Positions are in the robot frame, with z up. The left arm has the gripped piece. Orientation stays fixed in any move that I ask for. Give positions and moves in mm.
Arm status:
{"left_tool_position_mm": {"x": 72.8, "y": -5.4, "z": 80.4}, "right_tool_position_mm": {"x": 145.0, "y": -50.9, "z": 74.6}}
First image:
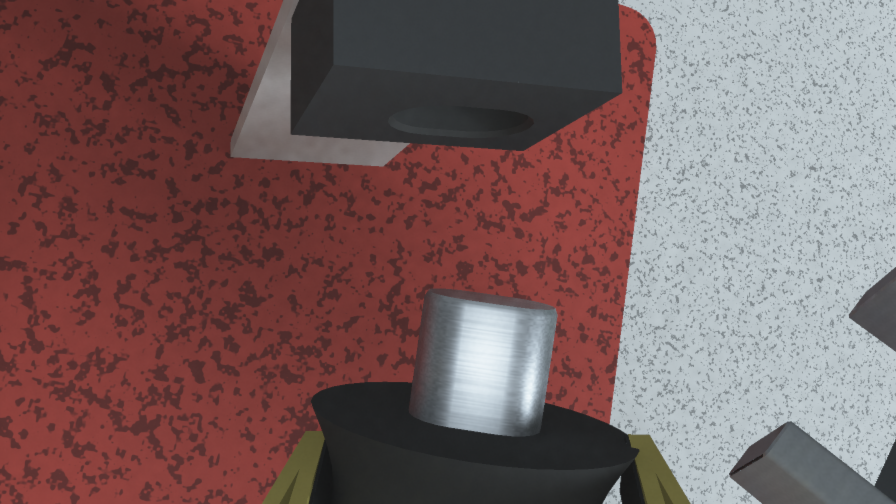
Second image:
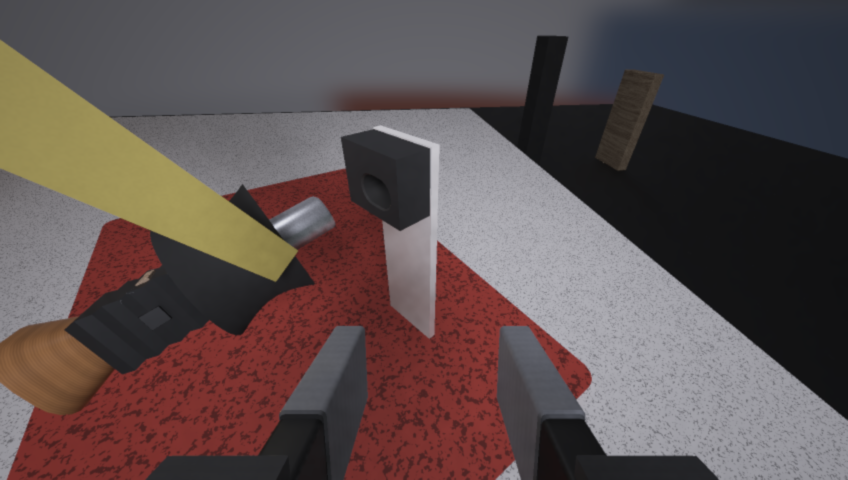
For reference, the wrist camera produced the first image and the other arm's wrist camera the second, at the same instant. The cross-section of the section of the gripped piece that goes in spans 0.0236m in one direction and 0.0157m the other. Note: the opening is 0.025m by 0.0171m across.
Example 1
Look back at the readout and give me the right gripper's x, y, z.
{"x": 145.0, "y": -50.9, "z": 74.6}

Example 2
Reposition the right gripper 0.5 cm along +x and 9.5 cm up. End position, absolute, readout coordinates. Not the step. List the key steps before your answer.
Now at {"x": 145.0, "y": -50.9, "z": 74.6}
Move by {"x": 5.0, "y": 0.0, "z": 95.0}
x: 145.0 + 5.0 = 150.0
y: -50.9 + 0.0 = -50.9
z: 74.6 + 95.0 = 169.6
So: {"x": 150.0, "y": -50.9, "z": 169.6}
